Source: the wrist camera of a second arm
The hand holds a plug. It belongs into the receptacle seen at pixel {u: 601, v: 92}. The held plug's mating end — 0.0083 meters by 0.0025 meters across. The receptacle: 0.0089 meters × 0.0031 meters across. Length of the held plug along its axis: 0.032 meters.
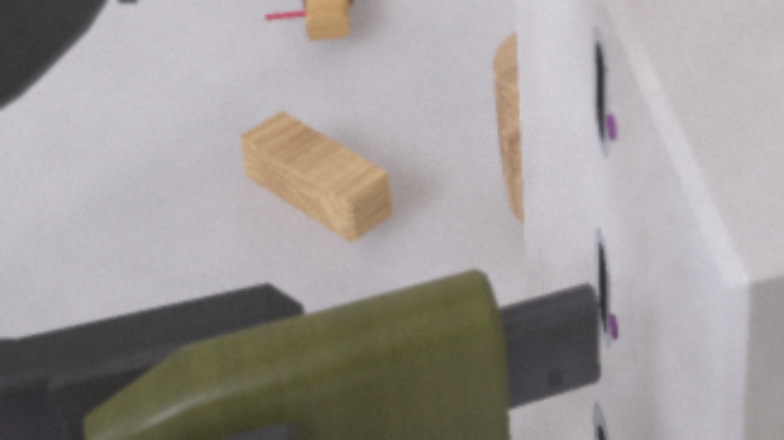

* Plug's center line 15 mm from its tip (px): [376, 396]
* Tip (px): [595, 332]

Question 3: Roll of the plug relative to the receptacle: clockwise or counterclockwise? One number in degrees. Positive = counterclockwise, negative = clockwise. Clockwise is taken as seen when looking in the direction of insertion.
2

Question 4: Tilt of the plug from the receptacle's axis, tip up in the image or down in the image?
Up
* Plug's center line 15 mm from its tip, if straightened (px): [374, 381]
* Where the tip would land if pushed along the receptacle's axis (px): [650, 319]

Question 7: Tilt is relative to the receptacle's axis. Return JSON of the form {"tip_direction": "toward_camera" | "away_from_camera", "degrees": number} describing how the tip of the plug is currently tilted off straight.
{"tip_direction": "away_from_camera", "degrees": 4}

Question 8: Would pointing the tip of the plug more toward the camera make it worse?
No

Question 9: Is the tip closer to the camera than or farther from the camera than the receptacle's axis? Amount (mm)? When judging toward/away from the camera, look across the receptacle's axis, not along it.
Closer, 5.5 mm
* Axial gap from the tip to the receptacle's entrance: 4.0 mm
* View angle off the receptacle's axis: 80 deg
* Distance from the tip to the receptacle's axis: 17.5 mm
